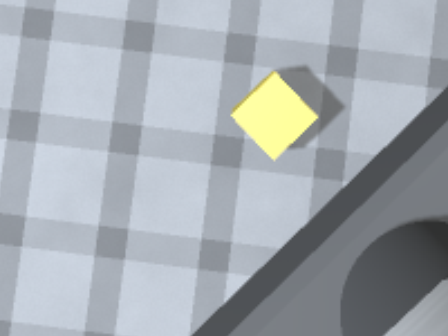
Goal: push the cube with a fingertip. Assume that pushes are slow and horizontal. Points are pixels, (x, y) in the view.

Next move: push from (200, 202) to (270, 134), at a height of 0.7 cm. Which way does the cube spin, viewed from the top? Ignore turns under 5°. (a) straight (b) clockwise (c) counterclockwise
c
